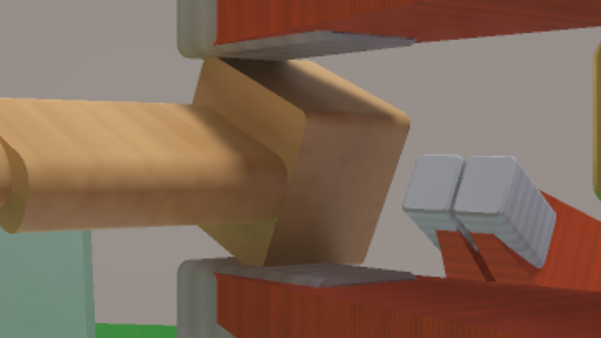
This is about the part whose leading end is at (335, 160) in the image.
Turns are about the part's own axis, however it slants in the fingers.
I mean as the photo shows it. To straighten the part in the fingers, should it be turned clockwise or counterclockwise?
counterclockwise
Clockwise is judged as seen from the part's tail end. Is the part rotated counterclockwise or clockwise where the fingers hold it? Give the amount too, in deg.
clockwise, 25°
